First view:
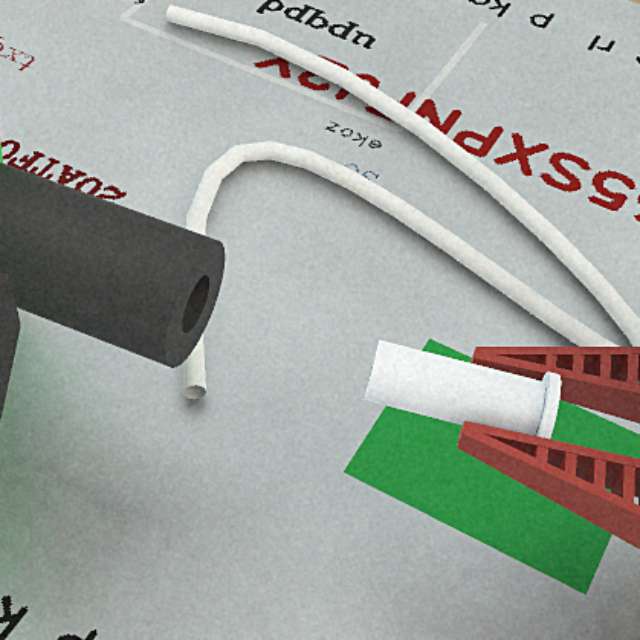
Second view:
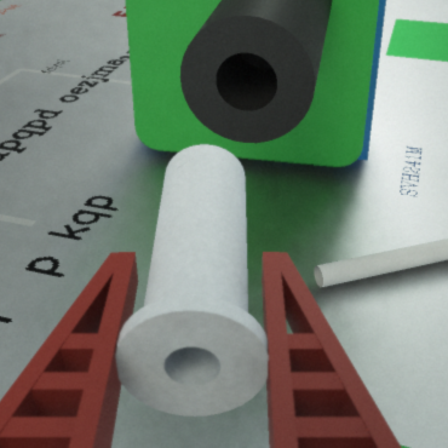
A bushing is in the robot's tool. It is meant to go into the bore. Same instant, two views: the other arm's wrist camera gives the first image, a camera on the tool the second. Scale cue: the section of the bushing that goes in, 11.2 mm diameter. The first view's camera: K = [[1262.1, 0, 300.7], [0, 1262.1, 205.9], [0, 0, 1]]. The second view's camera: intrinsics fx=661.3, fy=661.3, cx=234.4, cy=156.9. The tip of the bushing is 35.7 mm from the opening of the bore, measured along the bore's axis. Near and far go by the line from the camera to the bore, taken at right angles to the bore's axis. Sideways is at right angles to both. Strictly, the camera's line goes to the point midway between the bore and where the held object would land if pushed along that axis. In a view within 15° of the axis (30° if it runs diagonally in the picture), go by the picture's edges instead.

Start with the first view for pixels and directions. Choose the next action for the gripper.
Swing the bushing's rear end 6 degrees toward the bottom of the picture and 9 degrees nearer to the camera, pivoting on its tip. Then push it straight in.
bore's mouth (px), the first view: (196, 304)
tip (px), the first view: (371, 369)
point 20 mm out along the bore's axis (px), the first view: (293, 340)
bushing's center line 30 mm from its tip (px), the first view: (532, 411)
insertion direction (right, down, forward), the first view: [-0.92, -0.32, 0.23]
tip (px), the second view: (205, 178)
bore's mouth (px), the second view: (246, 82)
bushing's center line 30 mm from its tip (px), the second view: (193, 342)
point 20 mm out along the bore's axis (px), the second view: (225, 129)
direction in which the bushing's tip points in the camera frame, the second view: [0.00, -0.53, 0.85]
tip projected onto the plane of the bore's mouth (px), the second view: (247, 83)
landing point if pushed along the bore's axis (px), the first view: (196, 304)

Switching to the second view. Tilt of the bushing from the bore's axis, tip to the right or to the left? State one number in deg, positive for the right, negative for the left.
-11

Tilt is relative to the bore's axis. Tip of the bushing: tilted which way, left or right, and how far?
11° to the left
